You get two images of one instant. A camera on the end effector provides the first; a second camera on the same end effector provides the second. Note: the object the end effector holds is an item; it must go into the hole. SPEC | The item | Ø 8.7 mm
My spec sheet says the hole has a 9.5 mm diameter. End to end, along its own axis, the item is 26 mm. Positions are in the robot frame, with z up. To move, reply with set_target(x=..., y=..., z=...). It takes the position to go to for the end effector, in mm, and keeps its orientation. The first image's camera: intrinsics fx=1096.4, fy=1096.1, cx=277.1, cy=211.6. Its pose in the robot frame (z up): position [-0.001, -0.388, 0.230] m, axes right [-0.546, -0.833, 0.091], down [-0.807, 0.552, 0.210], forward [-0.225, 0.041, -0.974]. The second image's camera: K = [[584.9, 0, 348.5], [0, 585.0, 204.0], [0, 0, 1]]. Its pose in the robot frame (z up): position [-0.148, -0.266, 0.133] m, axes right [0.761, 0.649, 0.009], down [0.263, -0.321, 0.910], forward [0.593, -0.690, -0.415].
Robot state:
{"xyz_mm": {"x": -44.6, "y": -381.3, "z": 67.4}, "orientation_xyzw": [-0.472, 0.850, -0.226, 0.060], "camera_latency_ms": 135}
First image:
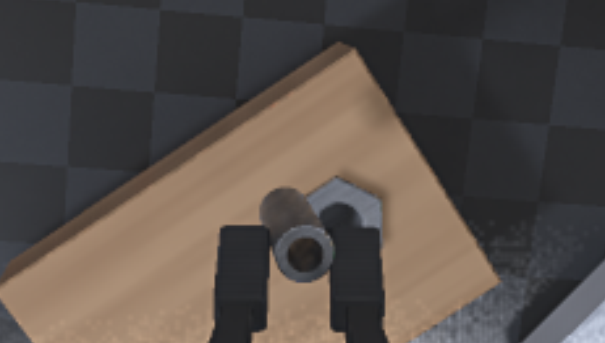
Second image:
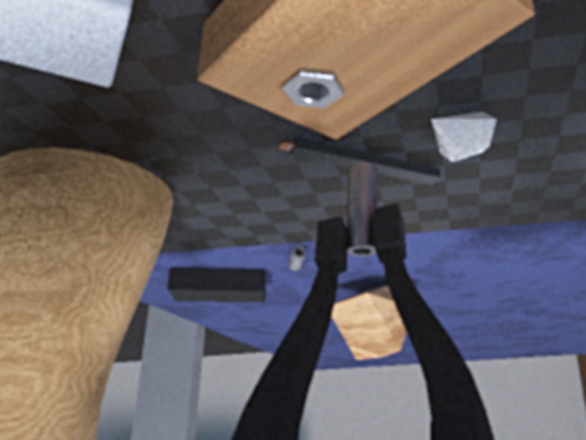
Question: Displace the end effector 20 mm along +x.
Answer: set_target(x=-24.6, y=-381.3, z=67.4)
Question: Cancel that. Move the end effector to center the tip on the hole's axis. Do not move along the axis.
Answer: set_target(x=-58.9, y=-387.5, z=67.4)
